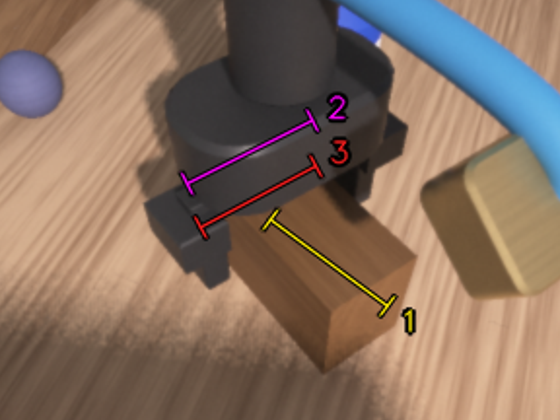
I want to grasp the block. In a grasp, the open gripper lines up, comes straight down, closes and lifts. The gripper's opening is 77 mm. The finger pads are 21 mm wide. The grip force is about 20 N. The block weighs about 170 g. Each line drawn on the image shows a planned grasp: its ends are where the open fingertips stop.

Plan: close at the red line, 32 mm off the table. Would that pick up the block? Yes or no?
Yes
